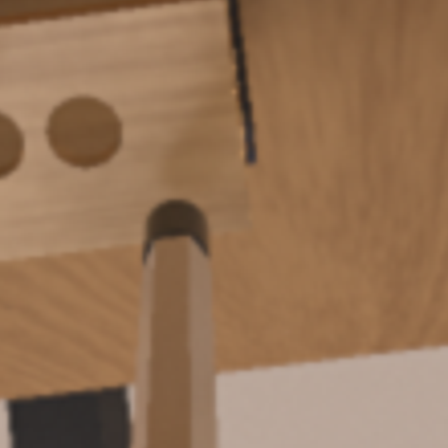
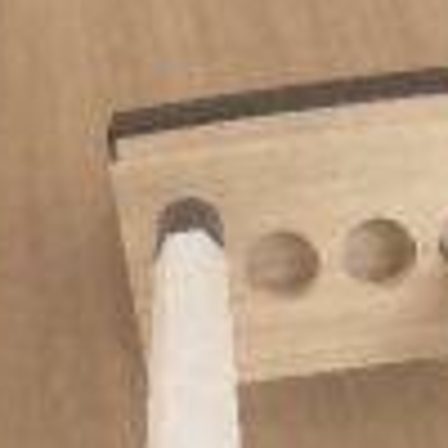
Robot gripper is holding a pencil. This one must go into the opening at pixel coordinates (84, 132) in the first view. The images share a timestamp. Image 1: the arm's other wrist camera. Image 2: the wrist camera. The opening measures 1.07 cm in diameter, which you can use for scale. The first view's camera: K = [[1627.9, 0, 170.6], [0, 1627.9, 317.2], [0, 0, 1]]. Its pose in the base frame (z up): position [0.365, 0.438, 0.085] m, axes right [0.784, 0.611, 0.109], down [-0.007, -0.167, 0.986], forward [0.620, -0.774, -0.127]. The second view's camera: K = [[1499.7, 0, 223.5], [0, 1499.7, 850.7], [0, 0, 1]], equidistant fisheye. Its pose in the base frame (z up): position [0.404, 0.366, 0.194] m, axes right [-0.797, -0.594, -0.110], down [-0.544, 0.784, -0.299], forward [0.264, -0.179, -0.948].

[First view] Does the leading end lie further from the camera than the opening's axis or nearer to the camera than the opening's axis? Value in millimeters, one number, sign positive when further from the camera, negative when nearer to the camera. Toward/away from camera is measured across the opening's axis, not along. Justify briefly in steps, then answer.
The first view: leading end at (176, 227), opening at (84, 132)
The second view: leading end at (189, 226), opening at (282, 267)
Let g be the gap along the axis, d the offset away from the first view's camera, and s the offset to the right in the first view
s ≈ 13.5 mm
In the first view it looks 10.6 mm out along the axis: 0.38 g + 0.92 d - 0.07 s = 10.6
In the second view it looks -8.3 mm out along the axis: 0.25 g - 0.92 d - 0.31 s = -8.3
Solving: g = 11.8 mm, d = 7.7 mm
So: 7.7

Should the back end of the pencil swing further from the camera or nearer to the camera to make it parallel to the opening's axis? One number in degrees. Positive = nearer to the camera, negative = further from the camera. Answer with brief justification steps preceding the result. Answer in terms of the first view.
Leading end at (176, 227)
50 mm back along its center line: (174, 390)
If it were straight, that would be at (173, 429)
The difference has a component of 38.0 px nearer to the camera
At about 8.02 px/mm, that's 38.0 / 8.02 = 4.7 mm
Its back end leans asin(4.7 / 50) = 5° that way, so its leading end points further from the camera
So: -5

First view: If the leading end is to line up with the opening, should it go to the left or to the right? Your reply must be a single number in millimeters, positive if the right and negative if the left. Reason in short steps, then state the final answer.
Leading end at (176, 227), opening at (84, 132)
Gap along the axis ≈ 11.7 mm
Pushed straight in, it lands at (177, 191)
Its miss has a component of 97.3 px to the right
Scale that way ≈ 7.21 px/mm
Offset = 97.3 / 7.21 = 13.5 mm
So: -13.5
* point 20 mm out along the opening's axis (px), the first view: (75, 192)
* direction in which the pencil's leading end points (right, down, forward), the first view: [0.01, -0.39, 0.92]
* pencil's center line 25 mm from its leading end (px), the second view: (190, 291)
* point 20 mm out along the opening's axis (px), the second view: (292, 304)
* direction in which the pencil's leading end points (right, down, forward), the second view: [-0.02, -0.67, 0.75]
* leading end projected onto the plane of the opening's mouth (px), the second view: (189, 208)

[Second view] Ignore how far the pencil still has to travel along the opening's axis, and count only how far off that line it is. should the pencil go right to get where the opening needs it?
yes

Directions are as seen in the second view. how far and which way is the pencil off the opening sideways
12.9 mm left
